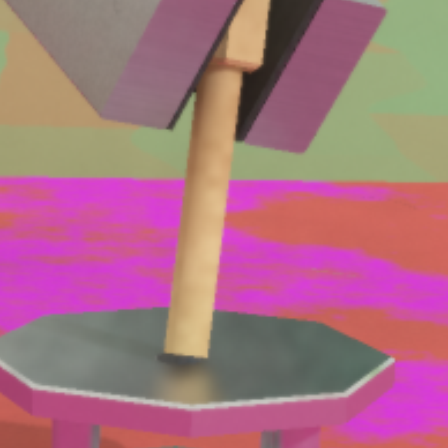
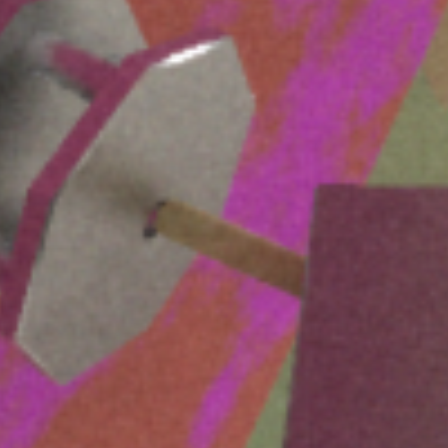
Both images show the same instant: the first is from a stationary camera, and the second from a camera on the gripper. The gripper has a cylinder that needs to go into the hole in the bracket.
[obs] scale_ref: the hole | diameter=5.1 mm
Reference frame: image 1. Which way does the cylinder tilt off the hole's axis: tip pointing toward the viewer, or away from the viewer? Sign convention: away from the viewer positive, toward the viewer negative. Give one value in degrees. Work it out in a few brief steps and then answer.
If it were straight, the cylinder would be seen about 76° from end-on
It's seen about 89° from end-on
Its tail end leans 89 - 76 = 13° away from the viewer, so its tip points toward the viewer
Answer: -13
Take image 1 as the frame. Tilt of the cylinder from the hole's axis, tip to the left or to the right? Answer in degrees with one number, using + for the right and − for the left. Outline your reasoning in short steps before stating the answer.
Tip at (185, 354)
30 mm back along its center line: (220, 68)
If it were straight, that would be at (195, 67)
The difference has a component of 25.2 px to the right
At about 9.74 px/mm, that's 25.2 / 9.74 = 2.6 mm
Its tail end leans asin(2.6 / 30) = 5° that way, so its tip points to the left
Answer: -5
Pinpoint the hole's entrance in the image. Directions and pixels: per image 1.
(178, 358)
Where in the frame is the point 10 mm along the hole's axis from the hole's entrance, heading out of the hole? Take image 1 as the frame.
(181, 265)
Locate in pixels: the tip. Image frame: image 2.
(168, 217)
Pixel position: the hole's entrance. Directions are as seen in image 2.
(157, 219)
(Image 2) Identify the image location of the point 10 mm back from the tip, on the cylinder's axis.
(233, 246)
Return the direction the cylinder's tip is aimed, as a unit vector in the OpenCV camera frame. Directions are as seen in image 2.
[-0.83, -0.28, 0.49]
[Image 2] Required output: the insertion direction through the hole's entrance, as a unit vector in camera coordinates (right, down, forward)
[-0.87, -0.41, 0.29]
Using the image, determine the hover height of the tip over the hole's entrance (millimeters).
0.7 mm
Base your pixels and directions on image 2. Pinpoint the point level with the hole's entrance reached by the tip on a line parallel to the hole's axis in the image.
(163, 214)
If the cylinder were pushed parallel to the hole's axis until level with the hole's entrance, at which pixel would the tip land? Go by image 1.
(185, 361)
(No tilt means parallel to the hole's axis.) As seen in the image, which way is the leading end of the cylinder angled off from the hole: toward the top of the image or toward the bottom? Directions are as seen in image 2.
bottom
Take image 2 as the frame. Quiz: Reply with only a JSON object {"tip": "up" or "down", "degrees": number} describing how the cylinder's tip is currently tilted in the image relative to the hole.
{"tip": "down", "degrees": 3}
